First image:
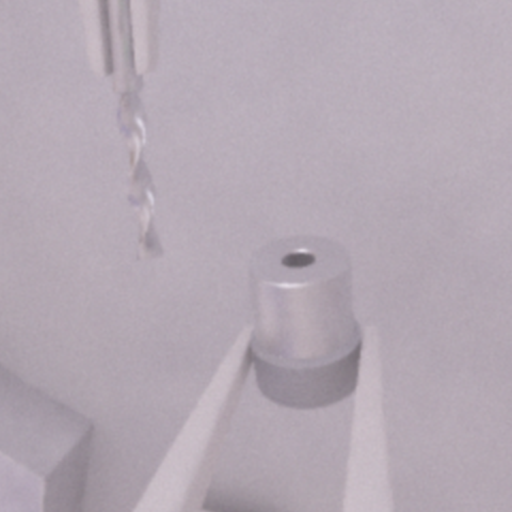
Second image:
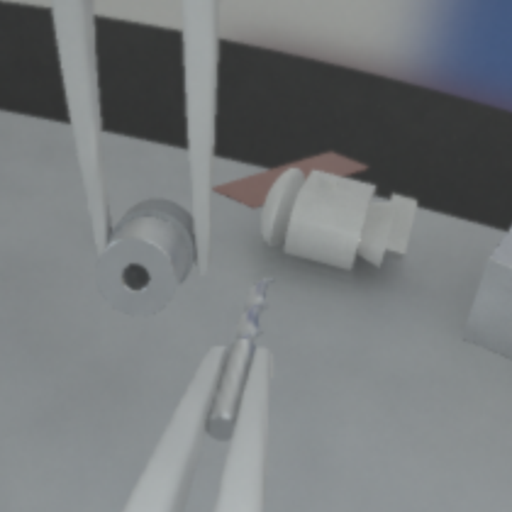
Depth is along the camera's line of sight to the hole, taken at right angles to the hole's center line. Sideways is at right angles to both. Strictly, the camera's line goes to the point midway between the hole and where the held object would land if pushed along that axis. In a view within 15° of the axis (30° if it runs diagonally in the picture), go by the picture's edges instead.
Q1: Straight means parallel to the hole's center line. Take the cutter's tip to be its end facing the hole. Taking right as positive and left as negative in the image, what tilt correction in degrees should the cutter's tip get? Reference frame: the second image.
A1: -1.9°

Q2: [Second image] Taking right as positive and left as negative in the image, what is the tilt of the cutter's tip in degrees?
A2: 1.9°

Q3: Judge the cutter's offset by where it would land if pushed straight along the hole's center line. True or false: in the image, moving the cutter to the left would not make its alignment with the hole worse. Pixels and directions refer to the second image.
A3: True

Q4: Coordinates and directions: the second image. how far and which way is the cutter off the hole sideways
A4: 30.8 mm right

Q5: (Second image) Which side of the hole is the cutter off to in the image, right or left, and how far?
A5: Right, 30.8 mm
